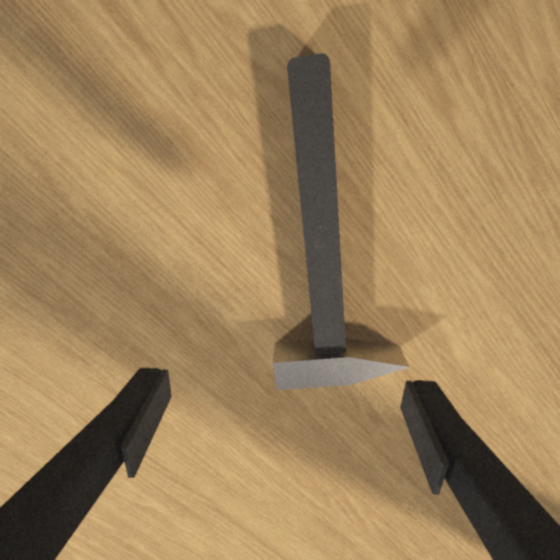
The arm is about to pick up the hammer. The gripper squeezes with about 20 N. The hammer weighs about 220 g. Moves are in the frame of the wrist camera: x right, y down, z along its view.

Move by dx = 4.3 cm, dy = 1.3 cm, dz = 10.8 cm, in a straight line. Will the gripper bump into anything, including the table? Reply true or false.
true

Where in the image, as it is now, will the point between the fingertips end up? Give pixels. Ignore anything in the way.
(346, 357)

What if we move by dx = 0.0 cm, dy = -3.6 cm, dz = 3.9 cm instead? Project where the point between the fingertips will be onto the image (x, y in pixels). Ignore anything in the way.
(284, 286)

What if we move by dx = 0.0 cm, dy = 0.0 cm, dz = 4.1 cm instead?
(284, 361)

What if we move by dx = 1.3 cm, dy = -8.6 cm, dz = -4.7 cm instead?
(346, 73)

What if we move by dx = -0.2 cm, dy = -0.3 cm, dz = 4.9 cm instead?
(280, 352)

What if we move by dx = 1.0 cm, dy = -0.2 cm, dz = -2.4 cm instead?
(320, 406)

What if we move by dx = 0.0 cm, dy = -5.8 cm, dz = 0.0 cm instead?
(285, 228)

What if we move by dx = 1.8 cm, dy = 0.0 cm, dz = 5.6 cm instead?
(317, 354)
